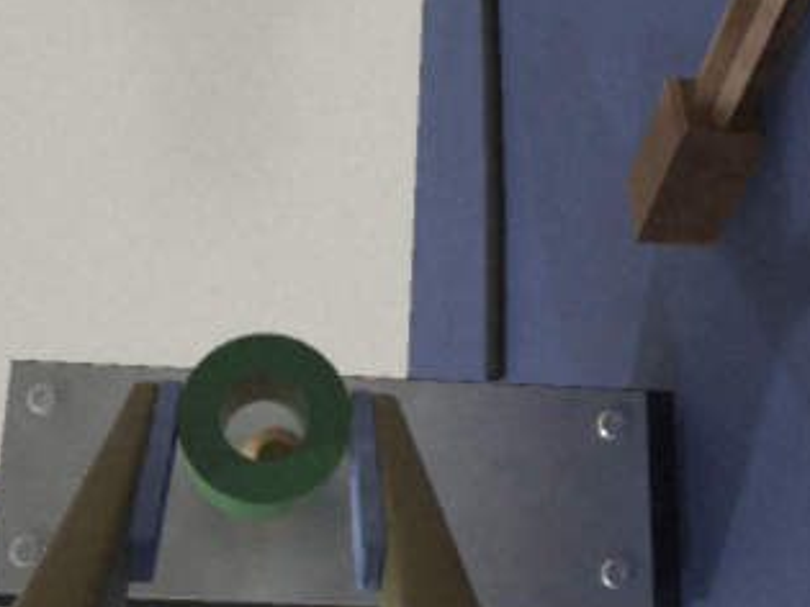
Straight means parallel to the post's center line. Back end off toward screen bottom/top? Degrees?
Toward screen top, 2.7°
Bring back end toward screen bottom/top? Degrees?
Toward screen bottom, 2.7°
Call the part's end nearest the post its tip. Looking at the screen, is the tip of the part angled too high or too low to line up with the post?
Too low
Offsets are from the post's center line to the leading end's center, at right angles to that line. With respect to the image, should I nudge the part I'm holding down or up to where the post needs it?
down
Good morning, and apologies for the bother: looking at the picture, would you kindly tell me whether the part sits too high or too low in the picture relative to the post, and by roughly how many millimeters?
Too high, by 1.9 mm
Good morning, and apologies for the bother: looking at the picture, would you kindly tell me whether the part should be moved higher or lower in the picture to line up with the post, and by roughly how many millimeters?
Lower, by 1.9 mm
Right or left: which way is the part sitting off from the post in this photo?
left
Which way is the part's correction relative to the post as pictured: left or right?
Right
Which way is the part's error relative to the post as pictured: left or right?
Left
